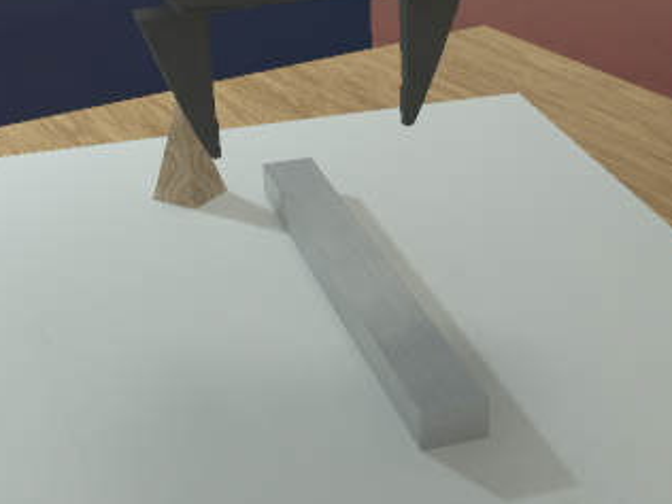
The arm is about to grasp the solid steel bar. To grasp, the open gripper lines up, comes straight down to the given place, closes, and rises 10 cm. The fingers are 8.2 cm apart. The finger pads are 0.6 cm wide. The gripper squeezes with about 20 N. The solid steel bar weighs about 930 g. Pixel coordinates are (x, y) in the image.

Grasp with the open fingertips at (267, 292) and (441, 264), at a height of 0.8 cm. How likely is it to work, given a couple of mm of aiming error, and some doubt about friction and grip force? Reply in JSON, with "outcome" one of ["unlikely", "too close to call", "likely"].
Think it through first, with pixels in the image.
Way in: clear.
The fingers overlap it by 0.9 cm from their tips.
Width at the pads: 2.6 cm
Once gripped, the pads press on it head-on.
Weight: about 930 g
Center of mass: (355, 277), 0.1 cm horizontally from the middle of where it's gripped
The pads can hold that.
Answer: {"outcome": "likely"}
